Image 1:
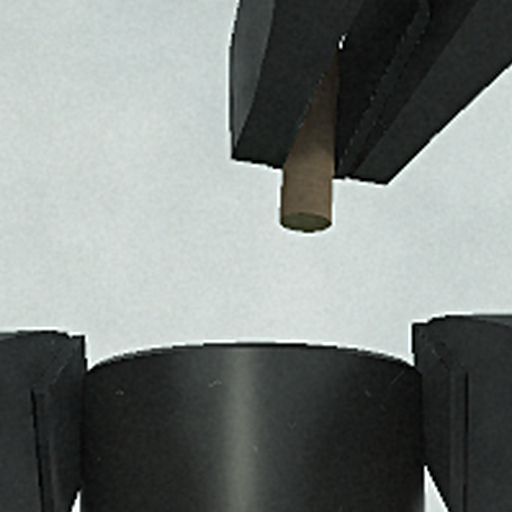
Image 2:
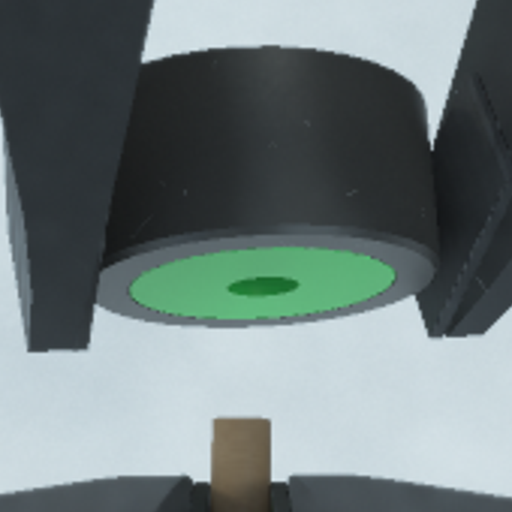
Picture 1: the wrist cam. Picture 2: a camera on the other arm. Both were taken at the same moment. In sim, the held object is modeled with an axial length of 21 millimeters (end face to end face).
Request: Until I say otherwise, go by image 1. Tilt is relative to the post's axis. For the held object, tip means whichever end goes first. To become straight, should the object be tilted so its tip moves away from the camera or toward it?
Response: It should be tilted so its tip moves away from the camera.
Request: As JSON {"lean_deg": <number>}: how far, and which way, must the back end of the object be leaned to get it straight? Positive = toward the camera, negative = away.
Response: {"lean_deg": 3}
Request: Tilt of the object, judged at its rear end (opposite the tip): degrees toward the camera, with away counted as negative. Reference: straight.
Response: -3°
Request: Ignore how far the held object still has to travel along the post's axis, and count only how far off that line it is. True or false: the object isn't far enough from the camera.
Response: False
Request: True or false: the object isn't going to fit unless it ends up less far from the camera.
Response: True
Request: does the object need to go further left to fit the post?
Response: no
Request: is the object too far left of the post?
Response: yes
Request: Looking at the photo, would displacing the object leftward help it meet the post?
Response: No
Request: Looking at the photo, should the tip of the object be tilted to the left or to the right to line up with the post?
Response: To the right.
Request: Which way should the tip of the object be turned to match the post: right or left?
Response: Right
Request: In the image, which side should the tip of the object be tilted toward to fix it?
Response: Right
